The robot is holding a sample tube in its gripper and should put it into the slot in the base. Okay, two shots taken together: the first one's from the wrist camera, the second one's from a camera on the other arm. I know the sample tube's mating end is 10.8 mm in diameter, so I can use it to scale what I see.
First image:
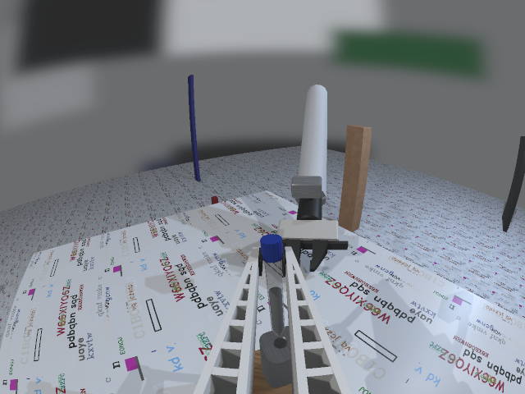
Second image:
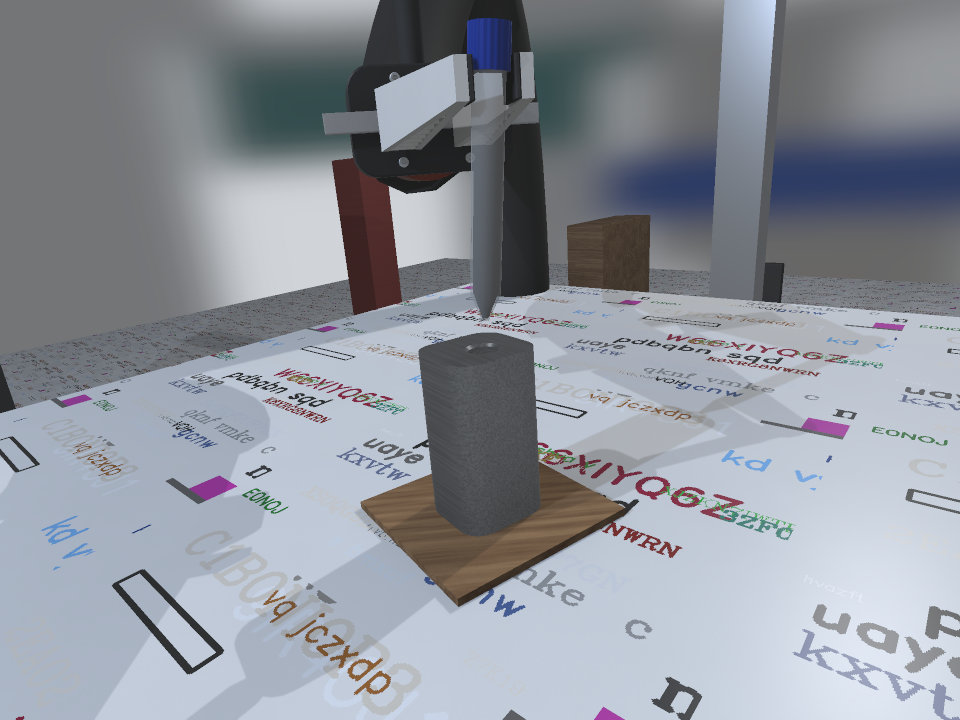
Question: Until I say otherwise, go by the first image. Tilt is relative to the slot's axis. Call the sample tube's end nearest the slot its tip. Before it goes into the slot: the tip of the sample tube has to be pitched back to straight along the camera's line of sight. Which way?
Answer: Away from the lens

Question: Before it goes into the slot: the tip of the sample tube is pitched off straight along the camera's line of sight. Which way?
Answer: Toward the lens

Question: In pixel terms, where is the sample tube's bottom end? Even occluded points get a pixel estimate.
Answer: (278, 335)

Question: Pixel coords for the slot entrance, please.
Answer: (280, 342)

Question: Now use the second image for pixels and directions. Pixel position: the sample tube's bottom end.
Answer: (485, 319)

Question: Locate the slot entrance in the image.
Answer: (482, 348)

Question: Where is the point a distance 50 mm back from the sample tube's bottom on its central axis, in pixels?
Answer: (487, 174)

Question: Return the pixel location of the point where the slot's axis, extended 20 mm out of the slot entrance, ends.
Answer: (479, 294)

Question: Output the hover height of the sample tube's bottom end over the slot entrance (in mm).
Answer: 10.8 mm

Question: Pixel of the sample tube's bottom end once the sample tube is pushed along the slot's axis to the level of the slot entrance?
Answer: (487, 348)

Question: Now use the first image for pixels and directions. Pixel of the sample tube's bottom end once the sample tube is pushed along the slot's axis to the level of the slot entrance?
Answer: (278, 341)
